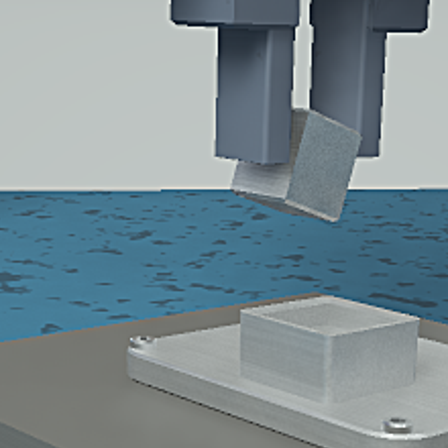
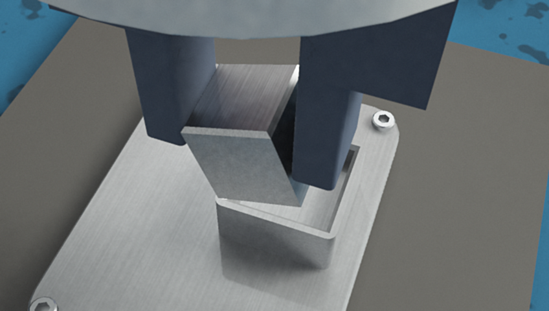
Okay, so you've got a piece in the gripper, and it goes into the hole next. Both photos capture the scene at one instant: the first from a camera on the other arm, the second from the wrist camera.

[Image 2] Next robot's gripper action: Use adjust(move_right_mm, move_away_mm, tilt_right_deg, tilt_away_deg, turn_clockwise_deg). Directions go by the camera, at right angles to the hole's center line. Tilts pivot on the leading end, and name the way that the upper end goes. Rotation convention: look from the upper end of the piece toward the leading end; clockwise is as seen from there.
adjust(3.8, 14.7, 18, -5, 0)

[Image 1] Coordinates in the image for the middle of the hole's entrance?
(329, 314)

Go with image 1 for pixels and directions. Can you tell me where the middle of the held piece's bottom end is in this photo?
(283, 208)

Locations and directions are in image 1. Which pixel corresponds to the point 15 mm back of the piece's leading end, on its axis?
(301, 141)

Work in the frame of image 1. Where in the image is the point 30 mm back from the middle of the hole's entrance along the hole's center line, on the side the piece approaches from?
(337, 175)

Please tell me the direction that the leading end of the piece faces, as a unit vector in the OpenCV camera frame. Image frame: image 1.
[-0.27, 0.96, 0.07]

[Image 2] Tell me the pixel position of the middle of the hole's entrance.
(293, 172)

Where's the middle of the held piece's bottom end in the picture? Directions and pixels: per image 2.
(275, 169)

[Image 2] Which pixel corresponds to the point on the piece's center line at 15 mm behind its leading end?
(251, 116)

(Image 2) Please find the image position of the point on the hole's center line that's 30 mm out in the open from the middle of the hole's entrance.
(298, 84)

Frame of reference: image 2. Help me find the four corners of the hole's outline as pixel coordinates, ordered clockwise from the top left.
(263, 121), (355, 148), (326, 228), (227, 197)

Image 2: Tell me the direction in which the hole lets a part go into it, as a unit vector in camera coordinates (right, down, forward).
[-0.02, 0.60, 0.80]

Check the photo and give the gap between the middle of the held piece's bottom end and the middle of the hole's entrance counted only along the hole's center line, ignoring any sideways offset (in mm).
21.2

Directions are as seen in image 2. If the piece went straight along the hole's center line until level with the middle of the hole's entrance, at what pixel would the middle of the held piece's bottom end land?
(273, 225)

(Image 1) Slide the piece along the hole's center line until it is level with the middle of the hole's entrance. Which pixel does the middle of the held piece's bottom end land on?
(279, 302)
